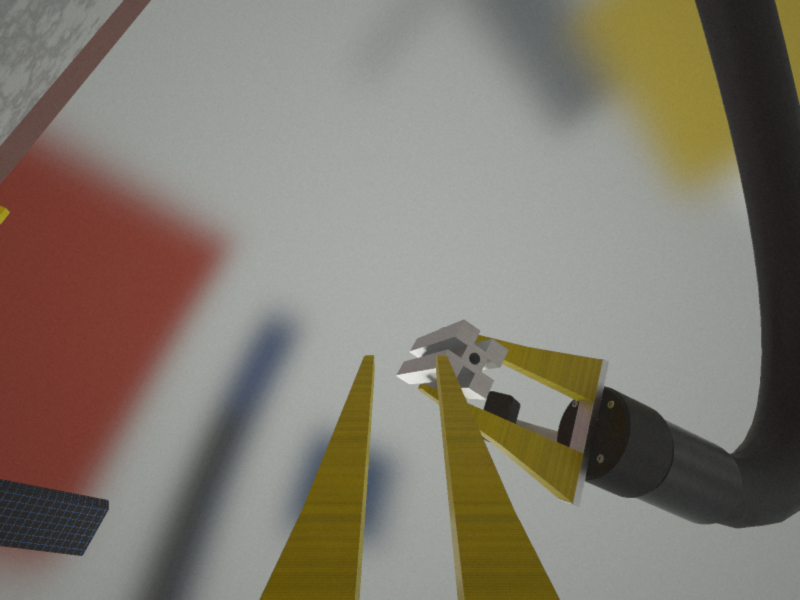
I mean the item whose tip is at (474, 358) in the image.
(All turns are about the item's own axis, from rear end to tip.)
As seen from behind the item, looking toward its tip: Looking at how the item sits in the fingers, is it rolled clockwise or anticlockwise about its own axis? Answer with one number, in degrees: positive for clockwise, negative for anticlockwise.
-9
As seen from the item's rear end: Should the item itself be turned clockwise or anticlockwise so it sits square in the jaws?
clockwise
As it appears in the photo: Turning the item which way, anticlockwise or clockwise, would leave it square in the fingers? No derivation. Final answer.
anticlockwise
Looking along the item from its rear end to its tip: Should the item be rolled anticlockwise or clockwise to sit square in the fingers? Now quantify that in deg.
9° clockwise
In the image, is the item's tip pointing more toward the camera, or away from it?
toward
